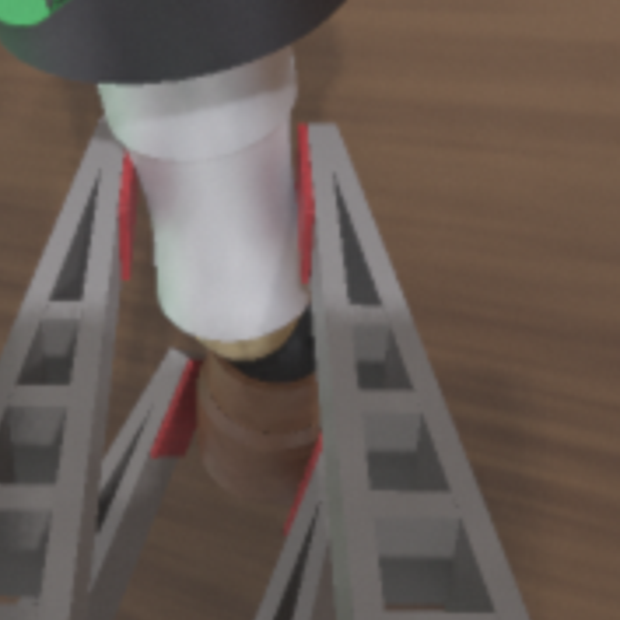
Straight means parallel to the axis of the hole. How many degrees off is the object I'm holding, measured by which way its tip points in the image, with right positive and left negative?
9°

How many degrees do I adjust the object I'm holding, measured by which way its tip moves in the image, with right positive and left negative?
-9°

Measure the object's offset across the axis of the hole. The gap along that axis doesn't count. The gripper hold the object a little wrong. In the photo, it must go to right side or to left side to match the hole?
Right side

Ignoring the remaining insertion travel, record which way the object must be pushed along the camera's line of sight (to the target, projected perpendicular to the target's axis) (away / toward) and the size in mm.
Away, 13.4 mm

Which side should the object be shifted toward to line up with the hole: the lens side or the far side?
the far side

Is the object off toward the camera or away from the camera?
toward the camera
